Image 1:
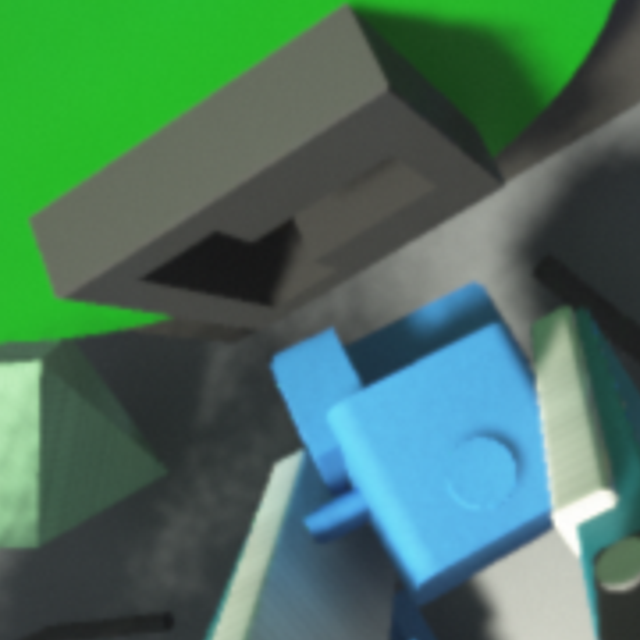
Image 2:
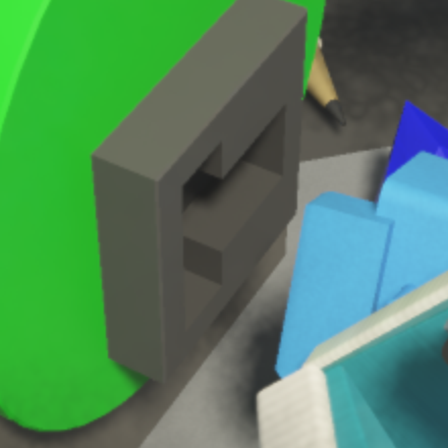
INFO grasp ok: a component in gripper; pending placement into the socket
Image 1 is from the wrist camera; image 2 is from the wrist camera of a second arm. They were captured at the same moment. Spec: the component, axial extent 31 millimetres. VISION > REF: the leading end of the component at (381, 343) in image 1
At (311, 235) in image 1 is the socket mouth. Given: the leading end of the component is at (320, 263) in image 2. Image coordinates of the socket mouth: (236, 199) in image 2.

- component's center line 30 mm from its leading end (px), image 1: (493, 547)
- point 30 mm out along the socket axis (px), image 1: (404, 443)
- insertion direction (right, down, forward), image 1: [-0.42, -0.85, 0.31]
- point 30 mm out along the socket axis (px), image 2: (404, 266)
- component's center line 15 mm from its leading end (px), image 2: (409, 289)
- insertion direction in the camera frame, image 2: [-0.84, -0.36, 0.39]
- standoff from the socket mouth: 15.7 mm
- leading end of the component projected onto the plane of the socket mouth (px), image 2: (236, 228)
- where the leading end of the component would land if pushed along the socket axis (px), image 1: (336, 243)
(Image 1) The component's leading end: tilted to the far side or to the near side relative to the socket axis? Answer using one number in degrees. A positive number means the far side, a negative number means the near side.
4
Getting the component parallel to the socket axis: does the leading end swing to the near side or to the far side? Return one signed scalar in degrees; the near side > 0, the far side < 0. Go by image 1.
4
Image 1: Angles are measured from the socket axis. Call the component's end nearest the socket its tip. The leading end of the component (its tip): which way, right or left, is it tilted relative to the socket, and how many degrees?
Left, 4°
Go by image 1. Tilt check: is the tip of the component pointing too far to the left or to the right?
left
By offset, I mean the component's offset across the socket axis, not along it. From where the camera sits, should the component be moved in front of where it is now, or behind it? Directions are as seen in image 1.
in front
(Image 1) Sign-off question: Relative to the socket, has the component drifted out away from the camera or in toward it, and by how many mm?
Out away from the camera, 6.6 mm
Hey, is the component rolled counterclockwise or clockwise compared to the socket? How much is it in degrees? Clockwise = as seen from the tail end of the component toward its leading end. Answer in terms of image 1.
clockwise, 26°
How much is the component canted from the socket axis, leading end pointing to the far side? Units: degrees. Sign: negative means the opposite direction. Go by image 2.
-1
